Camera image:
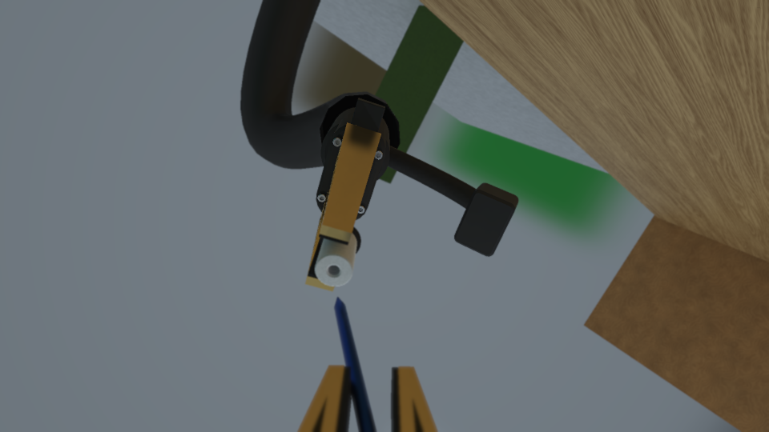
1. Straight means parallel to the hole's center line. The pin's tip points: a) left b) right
a
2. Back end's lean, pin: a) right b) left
a
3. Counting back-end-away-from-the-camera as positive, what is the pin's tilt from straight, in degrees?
-4 degrees
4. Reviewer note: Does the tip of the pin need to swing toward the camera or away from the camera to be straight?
The tip needs to swing 4° toward the camera.
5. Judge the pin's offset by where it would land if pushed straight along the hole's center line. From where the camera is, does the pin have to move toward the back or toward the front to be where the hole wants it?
front
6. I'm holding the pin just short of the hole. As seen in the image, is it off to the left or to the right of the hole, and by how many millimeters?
To the right, 3.0 mm
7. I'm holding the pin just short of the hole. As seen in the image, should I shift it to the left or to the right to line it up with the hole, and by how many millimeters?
To the left, 3.0 mm
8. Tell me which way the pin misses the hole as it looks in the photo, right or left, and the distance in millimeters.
Right, 3.0 millimeters
